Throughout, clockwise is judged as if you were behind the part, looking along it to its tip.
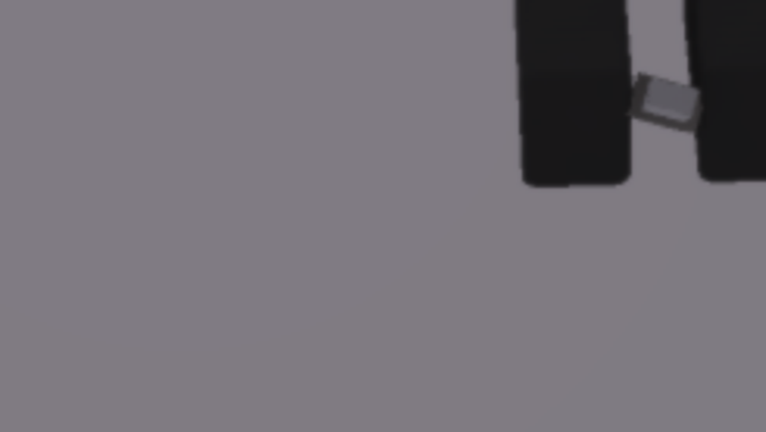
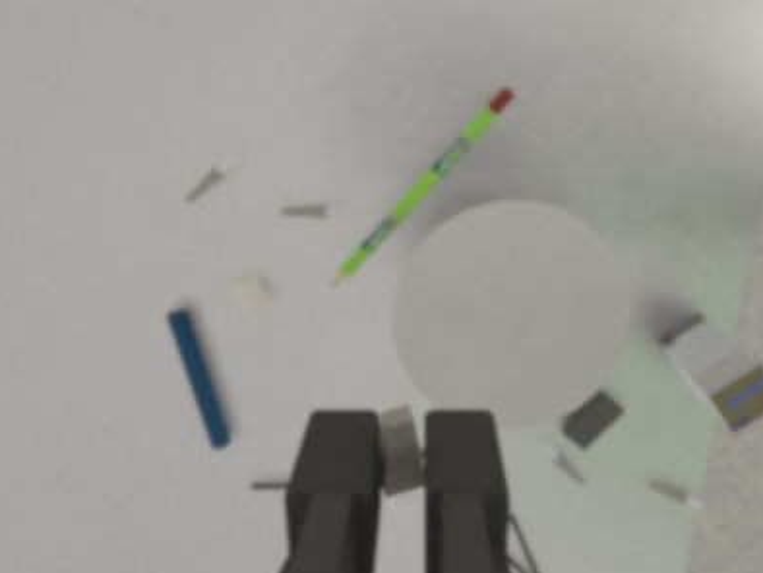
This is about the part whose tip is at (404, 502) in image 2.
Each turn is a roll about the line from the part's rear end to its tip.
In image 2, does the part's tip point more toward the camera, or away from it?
Away
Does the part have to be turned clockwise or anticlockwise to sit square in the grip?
Clockwise
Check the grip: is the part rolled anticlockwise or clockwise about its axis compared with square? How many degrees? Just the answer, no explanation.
Anticlockwise, 18°
